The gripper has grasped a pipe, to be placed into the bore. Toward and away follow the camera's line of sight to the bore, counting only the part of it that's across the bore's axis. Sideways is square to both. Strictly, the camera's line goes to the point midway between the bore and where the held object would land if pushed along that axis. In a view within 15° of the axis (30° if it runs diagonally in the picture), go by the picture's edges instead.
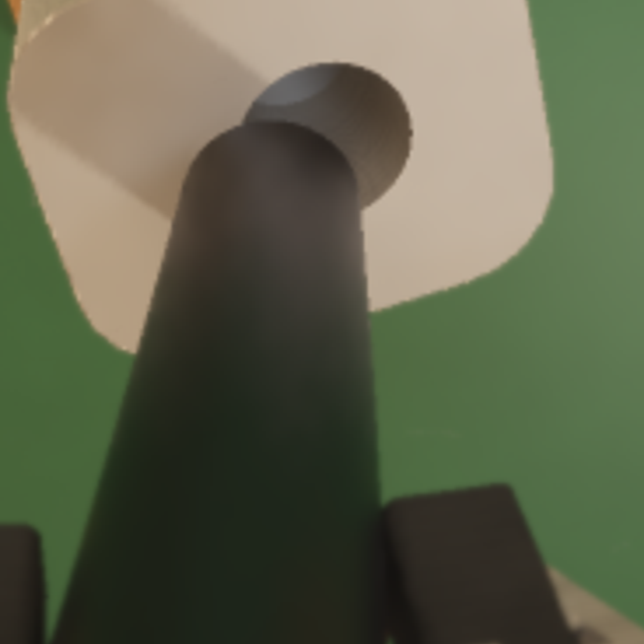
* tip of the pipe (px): [270, 203]
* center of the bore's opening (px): [325, 145]
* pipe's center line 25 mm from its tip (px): [257, 340]
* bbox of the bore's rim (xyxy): [236, 62, 412, 222]
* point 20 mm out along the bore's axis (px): [371, 257]
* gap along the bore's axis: 2.9 mm
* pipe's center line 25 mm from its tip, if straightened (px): [317, 366]
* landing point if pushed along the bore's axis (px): [266, 188]
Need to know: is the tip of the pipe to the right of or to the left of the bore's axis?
left
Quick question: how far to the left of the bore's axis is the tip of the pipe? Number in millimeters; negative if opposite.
6.6
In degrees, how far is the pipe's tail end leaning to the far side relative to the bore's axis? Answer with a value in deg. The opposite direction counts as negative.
-8.7
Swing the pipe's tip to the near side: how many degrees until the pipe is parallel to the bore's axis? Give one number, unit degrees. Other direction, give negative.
8.7
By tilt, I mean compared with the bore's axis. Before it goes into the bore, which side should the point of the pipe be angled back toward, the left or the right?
It should be angled back toward the left.
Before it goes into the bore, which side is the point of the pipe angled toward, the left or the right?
It's angled toward the right.
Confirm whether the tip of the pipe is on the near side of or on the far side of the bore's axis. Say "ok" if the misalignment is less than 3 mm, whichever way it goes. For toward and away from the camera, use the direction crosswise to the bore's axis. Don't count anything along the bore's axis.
ok
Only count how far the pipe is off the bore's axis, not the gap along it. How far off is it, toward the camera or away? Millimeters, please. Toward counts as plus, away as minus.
-2.3 mm
